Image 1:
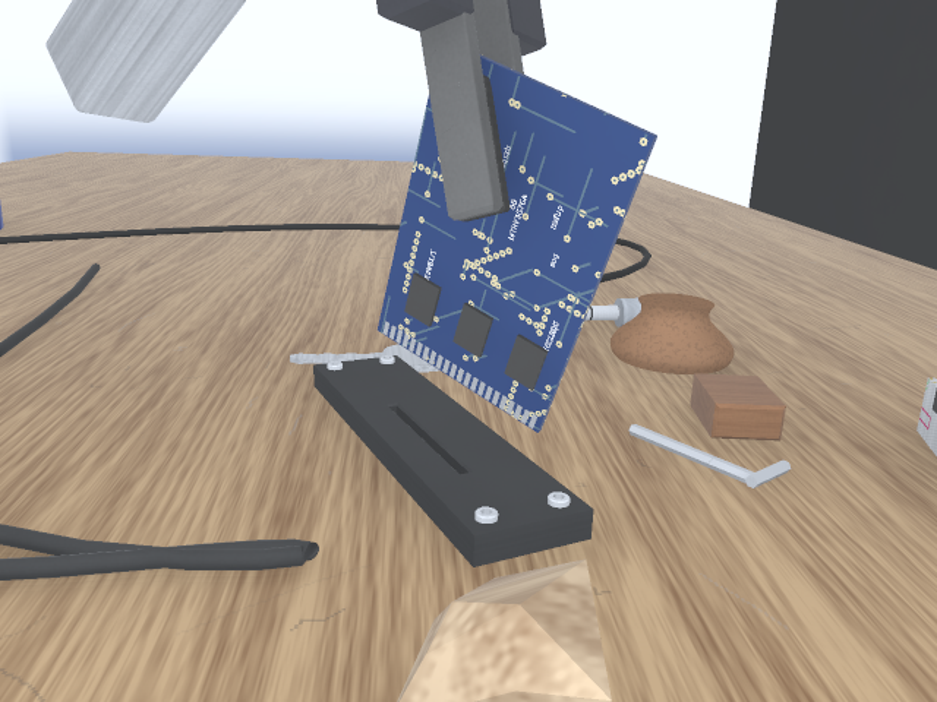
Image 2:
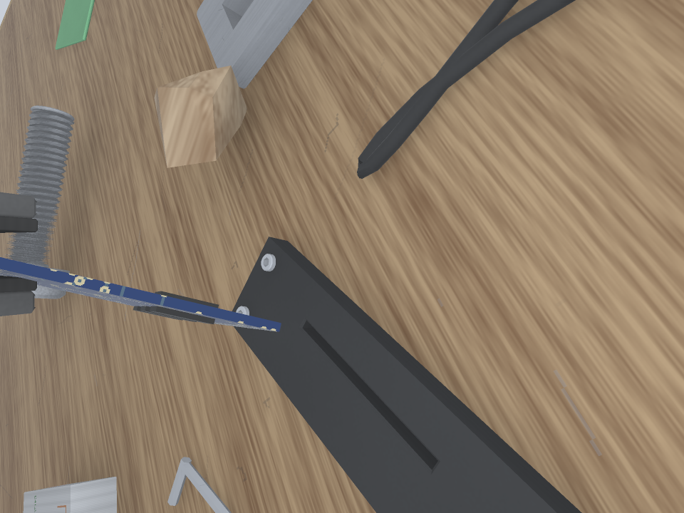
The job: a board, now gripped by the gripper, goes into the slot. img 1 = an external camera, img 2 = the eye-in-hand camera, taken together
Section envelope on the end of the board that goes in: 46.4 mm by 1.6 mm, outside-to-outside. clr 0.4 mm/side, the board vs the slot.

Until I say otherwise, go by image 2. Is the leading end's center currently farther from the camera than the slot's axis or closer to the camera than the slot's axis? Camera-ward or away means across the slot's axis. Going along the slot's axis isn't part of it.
Farther
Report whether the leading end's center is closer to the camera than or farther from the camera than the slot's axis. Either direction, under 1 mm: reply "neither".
Farther
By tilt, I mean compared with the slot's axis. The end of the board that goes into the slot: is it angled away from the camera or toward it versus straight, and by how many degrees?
Toward the camera, 19°
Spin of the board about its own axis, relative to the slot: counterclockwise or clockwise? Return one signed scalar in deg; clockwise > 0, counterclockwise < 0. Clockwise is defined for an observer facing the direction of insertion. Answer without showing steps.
-31
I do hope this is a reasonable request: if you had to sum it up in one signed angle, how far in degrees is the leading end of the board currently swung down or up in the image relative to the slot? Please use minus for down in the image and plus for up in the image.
-11°
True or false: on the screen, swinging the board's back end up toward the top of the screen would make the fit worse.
True
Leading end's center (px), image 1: (455, 378)
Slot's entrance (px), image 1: (425, 434)
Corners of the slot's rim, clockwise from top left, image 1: (388, 404), (396, 403), (470, 471), (460, 472)
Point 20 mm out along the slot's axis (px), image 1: (427, 361)
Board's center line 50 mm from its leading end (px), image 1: (515, 181)
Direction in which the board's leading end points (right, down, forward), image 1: [-0.24, 0.79, 0.57]
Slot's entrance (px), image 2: (359, 385)
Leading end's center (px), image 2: (241, 323)
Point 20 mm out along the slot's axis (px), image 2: (294, 390)
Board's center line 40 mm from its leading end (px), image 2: (33, 276)
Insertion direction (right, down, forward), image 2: [0.66, 0.14, 0.74]
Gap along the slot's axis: 22.2 mm
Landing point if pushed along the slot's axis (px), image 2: (313, 327)
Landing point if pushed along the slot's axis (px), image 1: (453, 467)
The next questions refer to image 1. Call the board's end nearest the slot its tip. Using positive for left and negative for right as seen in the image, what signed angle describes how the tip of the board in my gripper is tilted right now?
12°
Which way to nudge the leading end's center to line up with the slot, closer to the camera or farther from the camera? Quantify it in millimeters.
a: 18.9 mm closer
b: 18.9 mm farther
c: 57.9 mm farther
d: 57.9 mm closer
b
